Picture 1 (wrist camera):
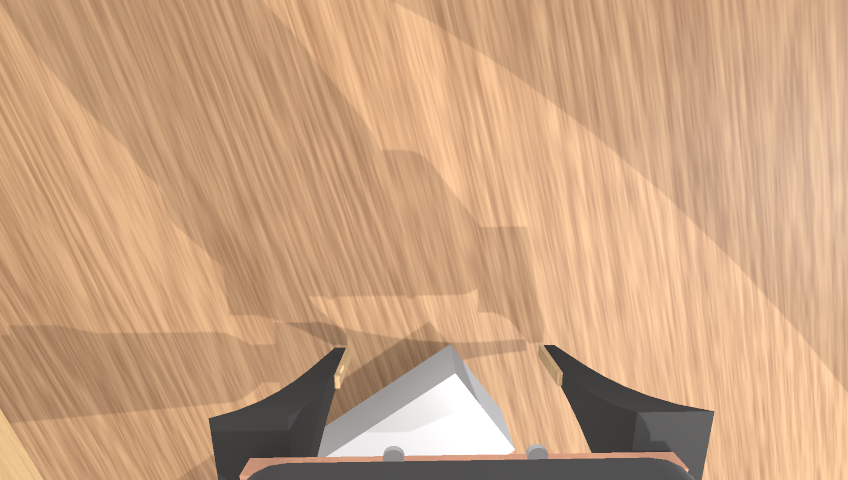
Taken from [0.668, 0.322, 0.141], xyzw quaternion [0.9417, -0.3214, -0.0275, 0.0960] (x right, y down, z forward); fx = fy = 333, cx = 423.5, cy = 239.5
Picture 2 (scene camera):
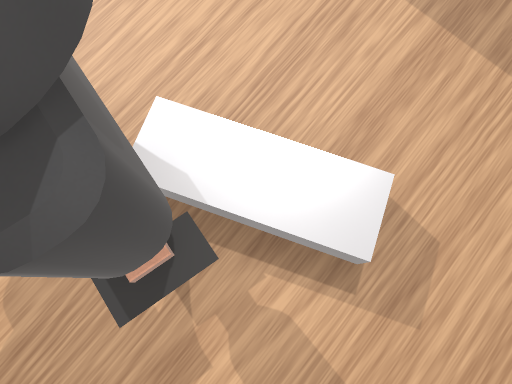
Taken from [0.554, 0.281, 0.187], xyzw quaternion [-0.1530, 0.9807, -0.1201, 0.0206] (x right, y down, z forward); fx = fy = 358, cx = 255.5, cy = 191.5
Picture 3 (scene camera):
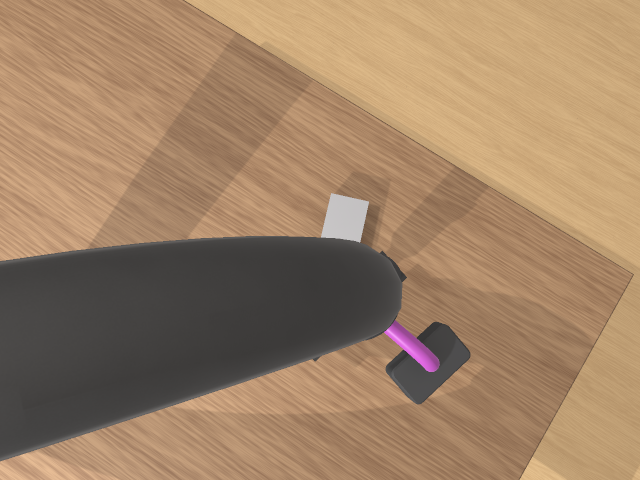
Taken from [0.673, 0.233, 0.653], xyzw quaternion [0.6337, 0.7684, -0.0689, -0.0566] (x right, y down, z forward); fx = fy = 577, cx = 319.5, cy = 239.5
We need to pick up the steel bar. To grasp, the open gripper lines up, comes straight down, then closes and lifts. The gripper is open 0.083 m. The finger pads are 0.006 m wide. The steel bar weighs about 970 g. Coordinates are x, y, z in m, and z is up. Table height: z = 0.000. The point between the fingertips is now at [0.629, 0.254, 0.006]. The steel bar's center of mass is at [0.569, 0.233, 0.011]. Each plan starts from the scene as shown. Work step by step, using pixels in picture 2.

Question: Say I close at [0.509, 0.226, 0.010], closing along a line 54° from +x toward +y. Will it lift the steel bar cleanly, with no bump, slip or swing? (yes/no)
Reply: Open fingertips: [308, 252] and [433, 156]
Their height above the table: 0.010 m
Way in: clear.
The fingers overlap it by 0.013 m from their tips.
They meet a corner or a slope.
That's too steep for friction to hold.
Answer: no

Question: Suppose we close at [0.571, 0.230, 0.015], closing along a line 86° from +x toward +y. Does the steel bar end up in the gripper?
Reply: Open fingertips: [222, 250] and [284, 103]
Their height above the table: 0.015 m
Way in: clear.
The fingers overlap it by 0.008 m from their tips.
Width at the pads: 0.043 m
Once gripped, the pads press on it head-on.
Weight: about 970 g
Center of mass: [257, 180], 0.002 m horizontally from the middle of where it's gripped
The pads can hold that.
Answer: Yes

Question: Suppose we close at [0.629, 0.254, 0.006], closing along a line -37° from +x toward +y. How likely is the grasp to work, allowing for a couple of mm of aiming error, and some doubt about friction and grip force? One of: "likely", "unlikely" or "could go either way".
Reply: Open fingertips: [97, 127] and [177, 252]
Their height above the table: 0.006 m
Way in: clear.
The fingers overlap it by 0.017 m from their tips.
They meet a corner or a slope.
That's too steep for friction to hold.
Answer: unlikely
